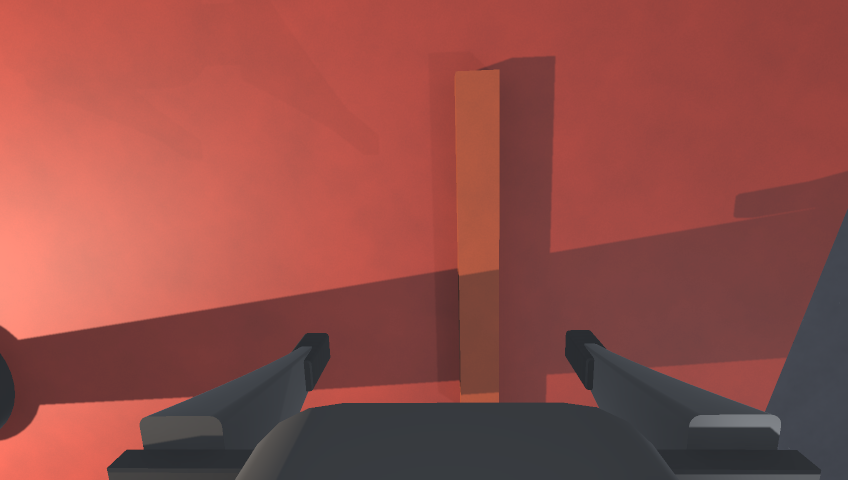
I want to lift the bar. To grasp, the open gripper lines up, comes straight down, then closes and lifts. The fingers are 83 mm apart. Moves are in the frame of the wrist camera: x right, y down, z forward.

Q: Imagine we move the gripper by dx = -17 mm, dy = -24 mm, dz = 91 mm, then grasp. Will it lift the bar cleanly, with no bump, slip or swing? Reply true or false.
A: false
